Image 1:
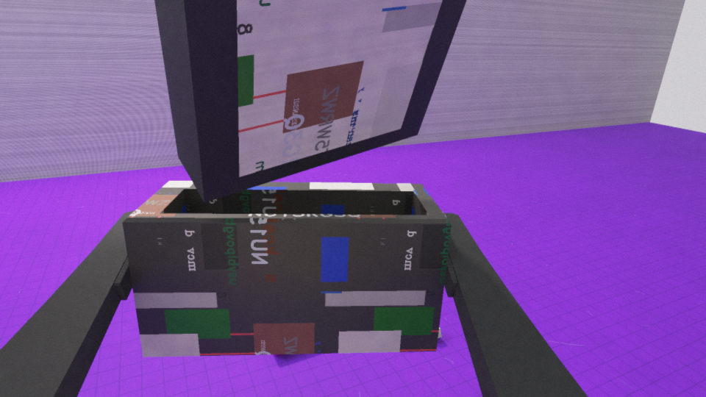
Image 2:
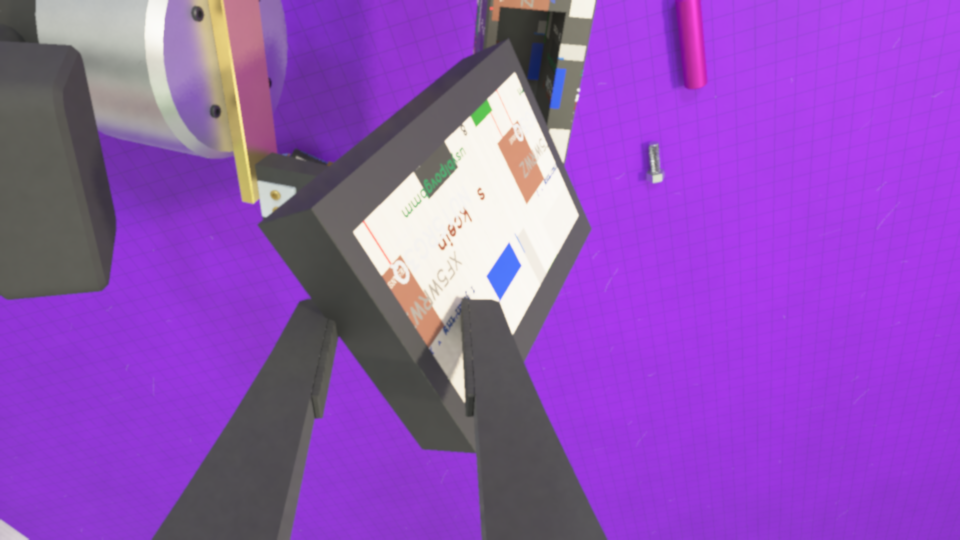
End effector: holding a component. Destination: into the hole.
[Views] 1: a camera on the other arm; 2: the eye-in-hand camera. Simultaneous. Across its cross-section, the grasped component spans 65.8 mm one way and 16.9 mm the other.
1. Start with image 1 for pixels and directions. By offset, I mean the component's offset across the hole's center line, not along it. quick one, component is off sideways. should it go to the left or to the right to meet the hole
to the left
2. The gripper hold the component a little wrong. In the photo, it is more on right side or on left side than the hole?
Right side
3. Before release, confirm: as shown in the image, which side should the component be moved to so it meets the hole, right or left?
Left
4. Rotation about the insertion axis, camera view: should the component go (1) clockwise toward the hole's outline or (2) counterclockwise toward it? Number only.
1
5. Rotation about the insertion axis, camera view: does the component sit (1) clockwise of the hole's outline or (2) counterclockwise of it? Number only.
2
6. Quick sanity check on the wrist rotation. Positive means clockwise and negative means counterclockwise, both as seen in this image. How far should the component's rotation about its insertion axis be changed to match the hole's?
33°
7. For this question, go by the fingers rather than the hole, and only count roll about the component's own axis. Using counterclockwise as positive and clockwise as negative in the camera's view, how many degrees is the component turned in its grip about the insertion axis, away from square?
+33°
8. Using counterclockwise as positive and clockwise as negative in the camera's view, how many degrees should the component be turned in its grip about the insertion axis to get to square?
-33°
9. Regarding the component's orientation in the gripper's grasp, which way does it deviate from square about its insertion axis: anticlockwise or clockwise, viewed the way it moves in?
Anticlockwise
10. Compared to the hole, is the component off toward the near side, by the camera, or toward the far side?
Toward the far side, 2.5 mm.
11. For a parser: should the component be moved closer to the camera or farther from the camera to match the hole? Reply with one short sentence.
It should be moved closer to the camera.
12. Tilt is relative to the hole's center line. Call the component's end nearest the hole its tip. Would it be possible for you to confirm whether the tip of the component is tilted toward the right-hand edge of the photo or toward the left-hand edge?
It is tilted toward the left-hand edge.
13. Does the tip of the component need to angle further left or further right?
Further right
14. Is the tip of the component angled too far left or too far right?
Too far left
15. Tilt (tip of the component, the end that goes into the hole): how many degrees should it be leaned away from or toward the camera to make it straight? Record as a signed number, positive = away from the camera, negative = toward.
-28°
